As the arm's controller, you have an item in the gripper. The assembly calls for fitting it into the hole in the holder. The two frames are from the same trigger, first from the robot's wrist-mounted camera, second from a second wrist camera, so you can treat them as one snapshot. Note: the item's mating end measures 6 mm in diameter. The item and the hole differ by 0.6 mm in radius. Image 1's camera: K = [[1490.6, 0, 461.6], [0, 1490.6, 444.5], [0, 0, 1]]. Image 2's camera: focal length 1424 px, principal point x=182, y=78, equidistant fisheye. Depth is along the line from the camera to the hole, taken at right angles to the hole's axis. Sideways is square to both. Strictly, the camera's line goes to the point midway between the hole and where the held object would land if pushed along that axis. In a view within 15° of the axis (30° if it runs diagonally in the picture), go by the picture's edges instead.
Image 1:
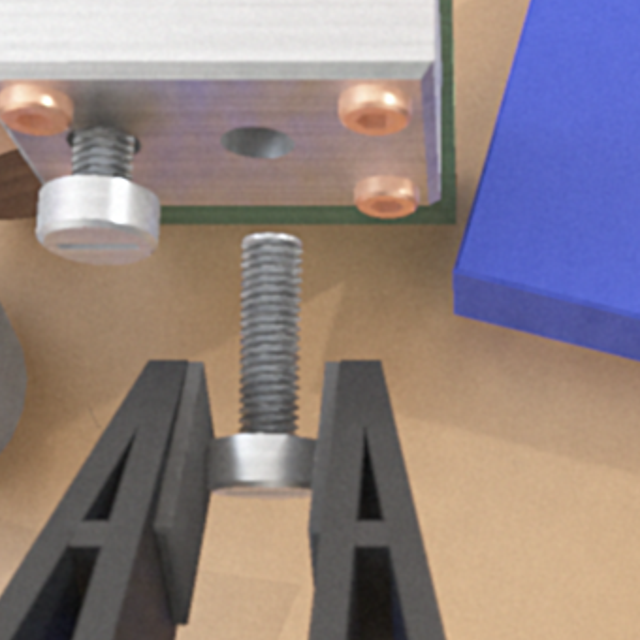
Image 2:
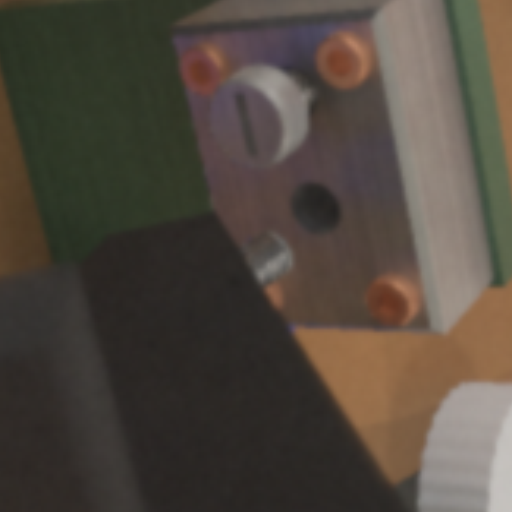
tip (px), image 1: x=272, y=241
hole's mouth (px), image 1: x=257, y=142
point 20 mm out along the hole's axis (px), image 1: x=250, y=337
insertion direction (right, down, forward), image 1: [0.00, -0.97, 0.24]
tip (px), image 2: x=273, y=253
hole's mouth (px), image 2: x=315, y=208
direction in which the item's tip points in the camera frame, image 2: [0.62, -0.32, 0.72]
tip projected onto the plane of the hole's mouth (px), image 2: x=312, y=220
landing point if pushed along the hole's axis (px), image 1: x=275, y=146
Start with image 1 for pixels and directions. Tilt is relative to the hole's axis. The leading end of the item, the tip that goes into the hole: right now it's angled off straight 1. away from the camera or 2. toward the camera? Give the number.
2
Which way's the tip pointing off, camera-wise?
Toward the camera.
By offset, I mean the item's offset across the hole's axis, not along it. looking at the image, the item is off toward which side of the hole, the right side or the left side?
the right side
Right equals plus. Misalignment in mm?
1.8 mm
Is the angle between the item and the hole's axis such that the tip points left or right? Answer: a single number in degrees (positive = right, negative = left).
-1
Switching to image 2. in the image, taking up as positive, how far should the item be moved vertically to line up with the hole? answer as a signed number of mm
+0.9 mm
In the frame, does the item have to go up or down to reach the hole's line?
It has to go up in the frame.
